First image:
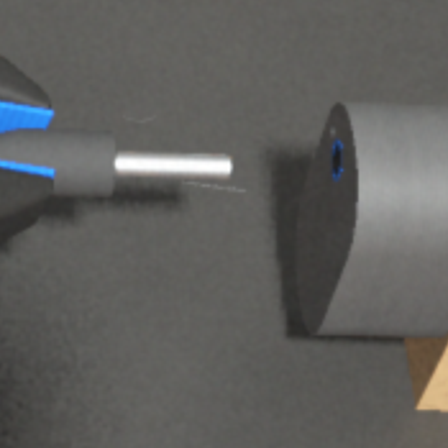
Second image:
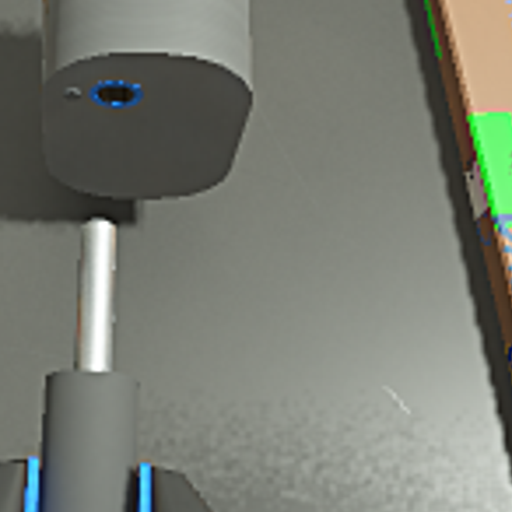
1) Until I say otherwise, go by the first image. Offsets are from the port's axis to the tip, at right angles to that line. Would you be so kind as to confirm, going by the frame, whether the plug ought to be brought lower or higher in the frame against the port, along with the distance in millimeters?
Higher, 1.6 mm

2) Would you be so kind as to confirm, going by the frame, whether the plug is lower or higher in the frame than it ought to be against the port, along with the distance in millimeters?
Lower, 1.6 mm

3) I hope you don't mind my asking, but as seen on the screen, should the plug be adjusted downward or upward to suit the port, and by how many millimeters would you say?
Upward, 1.6 mm

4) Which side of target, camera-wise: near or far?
Far.

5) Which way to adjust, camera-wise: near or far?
Near.

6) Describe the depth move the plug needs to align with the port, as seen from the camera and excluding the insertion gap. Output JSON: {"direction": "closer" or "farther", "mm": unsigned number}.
{"direction": "closer", "mm": 4.4}
